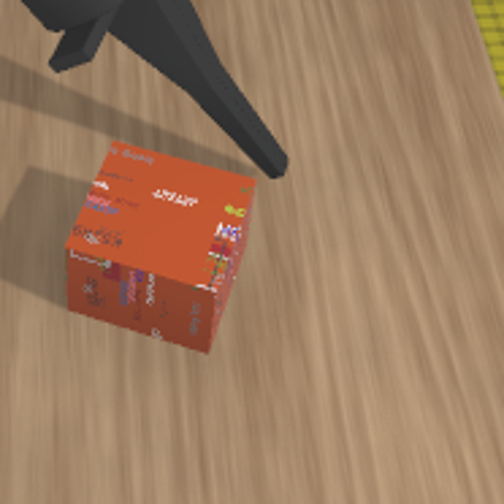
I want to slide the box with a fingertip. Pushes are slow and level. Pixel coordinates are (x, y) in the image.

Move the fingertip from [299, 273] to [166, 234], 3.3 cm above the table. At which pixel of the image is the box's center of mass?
[160, 246]

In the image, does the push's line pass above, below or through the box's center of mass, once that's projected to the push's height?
Through it

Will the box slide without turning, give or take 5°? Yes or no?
Yes
